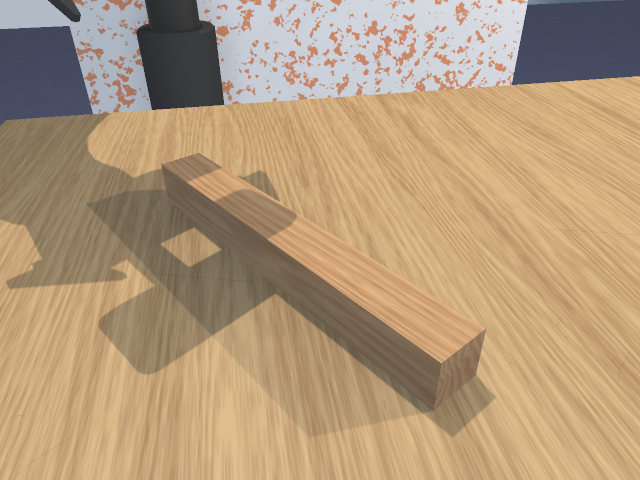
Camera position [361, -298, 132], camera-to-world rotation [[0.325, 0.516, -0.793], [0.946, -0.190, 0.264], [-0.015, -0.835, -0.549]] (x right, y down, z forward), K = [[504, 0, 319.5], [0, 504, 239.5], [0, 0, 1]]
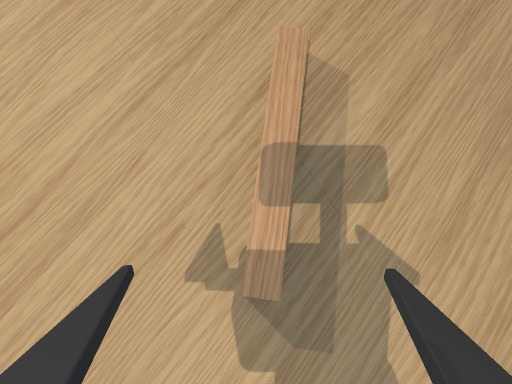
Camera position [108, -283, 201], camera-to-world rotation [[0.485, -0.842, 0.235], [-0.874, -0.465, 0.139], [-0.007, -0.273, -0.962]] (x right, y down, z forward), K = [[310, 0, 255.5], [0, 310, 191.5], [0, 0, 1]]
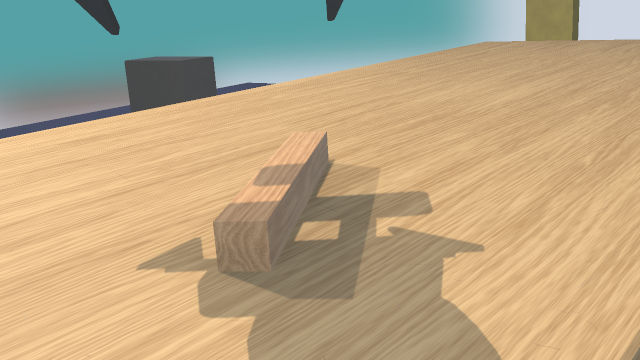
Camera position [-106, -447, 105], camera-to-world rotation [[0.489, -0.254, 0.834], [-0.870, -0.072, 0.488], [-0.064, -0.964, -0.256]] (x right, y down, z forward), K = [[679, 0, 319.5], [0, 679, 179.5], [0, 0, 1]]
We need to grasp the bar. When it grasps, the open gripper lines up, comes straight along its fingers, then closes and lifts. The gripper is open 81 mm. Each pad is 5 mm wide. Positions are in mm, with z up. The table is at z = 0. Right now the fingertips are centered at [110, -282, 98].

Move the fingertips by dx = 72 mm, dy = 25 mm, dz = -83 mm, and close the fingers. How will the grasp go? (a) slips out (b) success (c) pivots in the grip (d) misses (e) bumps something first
b

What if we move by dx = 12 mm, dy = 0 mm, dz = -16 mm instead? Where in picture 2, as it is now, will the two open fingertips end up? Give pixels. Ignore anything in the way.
[168, 242] and [380, 245]

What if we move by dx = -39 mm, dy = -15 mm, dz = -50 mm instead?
[152, 370] and [336, 373]

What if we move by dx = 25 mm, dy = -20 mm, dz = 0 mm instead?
[225, 232] and [470, 234]
